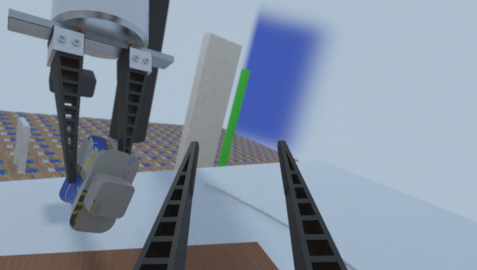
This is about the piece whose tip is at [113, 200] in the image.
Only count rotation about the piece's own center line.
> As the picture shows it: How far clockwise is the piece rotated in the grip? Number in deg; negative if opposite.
+16
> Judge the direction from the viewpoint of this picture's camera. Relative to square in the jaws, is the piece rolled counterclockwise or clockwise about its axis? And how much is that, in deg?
clockwise, 16°
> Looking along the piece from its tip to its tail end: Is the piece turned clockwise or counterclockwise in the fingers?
clockwise
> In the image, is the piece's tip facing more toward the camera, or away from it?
toward
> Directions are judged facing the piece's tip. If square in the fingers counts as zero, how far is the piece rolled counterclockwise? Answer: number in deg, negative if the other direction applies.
-16
